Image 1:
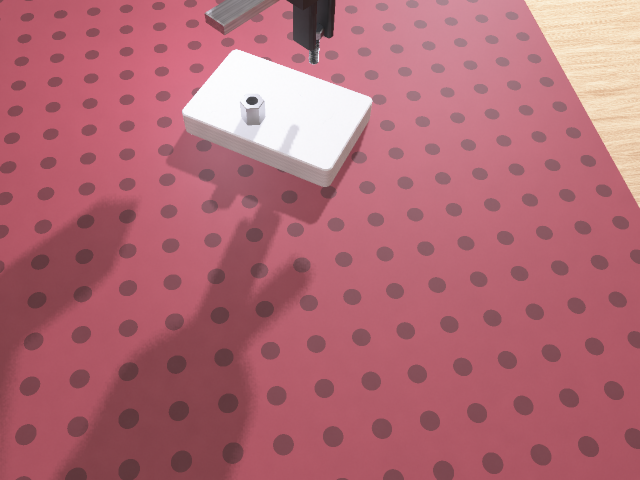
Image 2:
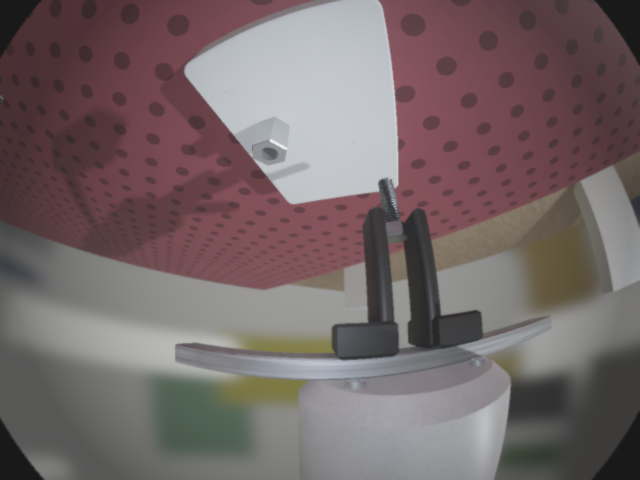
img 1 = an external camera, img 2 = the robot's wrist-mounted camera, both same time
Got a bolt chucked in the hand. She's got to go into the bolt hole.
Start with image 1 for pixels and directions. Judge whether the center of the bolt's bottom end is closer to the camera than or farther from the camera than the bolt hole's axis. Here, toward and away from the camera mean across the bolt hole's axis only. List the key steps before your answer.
Image 1: tip at (313, 61), bolt hole at (252, 100)
Image 2: tip at (385, 181), bolt hole at (269, 154)
Let g be the gap along the axis, d the offset away from image 1's camera, and s the offset to the right in image 1
s ≈ 36.0 mm
In image 1 it looks 20.0 mm out along the axis: 0.71 g + 0.7 d - 0.05 s = 20.0
In image 2 it looks 1.6 mm out along the axis: 0.74 g - 0.6 d + 0.32 s = 1.6
Solving: g = 6.5 mm, d = 24.6 mm
Answer: Farther

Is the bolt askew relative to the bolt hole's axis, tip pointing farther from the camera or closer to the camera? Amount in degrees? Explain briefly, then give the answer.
Tip at (313, 61)
10 mm back along its center line: (314, 47)
If it were straight, that would be at (314, 47)
The difference has a component of 0.1 px farther from the camera
At about 1.19 px/mm, that's 0.1 / 1.19 = 0.1 mm
Its rear end leans asin(0.1 / 10) = 1° that way, so its tip points closer to the camera
Answer: 1 deg closer
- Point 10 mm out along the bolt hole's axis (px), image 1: (251, 87)
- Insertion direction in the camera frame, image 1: [-0.02, 0.53, 0.85]
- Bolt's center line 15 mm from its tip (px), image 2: (391, 216)
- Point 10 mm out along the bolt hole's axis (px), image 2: (265, 175)
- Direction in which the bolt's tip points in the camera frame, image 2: [-0.01, -0.93, 0.38]
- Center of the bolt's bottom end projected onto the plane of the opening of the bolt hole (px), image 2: (382, 168)
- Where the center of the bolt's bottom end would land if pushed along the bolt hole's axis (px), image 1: (313, 69)
